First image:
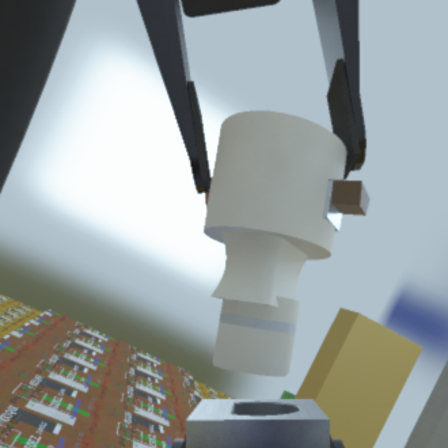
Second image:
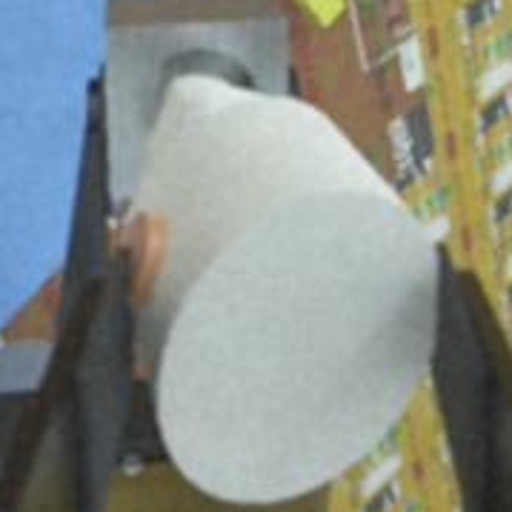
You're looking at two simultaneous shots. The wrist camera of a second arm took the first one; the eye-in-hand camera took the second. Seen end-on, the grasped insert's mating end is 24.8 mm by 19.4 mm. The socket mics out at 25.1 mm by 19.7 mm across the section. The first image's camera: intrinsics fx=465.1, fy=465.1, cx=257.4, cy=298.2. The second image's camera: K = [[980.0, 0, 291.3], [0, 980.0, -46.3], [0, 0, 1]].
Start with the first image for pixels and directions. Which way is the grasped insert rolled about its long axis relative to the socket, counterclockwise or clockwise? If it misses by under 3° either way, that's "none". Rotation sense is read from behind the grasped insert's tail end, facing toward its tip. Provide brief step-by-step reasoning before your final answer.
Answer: Across its tip, its midline runs from (220, 362) to (276, 374)
Matched to the socket, that would run from (217, 363) to (278, 373)
So it's rolled about 21° clockwise
So: clockwise
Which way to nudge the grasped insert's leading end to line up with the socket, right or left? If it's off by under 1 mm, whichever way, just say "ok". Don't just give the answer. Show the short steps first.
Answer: Tip at (248, 368), socket at (257, 408)
Gap along the axis ≈ 11.6 mm
Pushed straight in, it lands at (248, 408)
Its miss has a component of 9.8 px left
Scale that way ≈ 3.36 px/mm
Offset = 9.8 / 3.36 = 2.9 mm
So: right
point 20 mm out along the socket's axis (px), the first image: (257, 340)
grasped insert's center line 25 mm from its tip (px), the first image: (261, 286)
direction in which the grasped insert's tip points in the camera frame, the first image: [-0.16, 0.99, -0.04]
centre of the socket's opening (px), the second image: (198, 109)
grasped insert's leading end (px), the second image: (188, 133)
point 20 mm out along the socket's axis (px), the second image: (206, 149)
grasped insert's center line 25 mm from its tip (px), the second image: (221, 194)
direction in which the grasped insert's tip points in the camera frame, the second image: [-0.32, -0.24, 0.92]
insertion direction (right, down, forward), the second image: [-0.16, -0.22, 0.96]
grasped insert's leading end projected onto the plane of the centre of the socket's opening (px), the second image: (184, 111)
